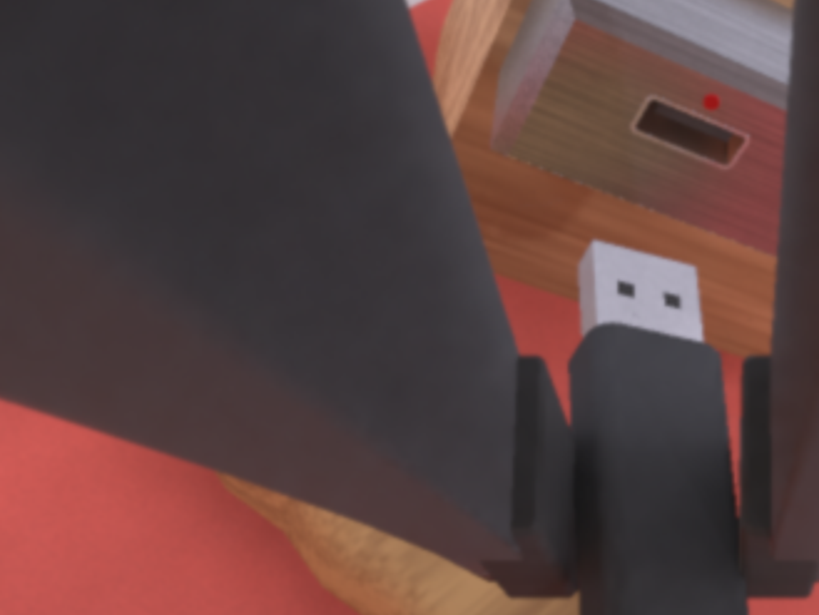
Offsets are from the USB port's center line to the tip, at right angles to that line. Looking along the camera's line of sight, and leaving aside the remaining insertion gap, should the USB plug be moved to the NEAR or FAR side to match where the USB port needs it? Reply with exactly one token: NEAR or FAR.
FAR

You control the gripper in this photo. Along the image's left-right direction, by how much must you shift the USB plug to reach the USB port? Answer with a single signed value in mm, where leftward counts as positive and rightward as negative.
-6 mm

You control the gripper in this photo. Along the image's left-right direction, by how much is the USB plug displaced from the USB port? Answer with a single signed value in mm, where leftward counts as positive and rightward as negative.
+6 mm

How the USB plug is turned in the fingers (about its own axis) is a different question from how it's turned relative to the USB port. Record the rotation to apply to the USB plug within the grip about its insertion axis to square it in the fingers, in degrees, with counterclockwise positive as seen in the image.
+27.2°

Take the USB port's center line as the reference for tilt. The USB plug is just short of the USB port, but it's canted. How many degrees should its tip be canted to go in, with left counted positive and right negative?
-5.5°

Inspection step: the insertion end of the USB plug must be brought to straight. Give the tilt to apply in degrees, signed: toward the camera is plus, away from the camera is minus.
-2.6°

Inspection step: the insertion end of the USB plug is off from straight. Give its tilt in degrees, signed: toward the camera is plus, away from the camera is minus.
2.6°
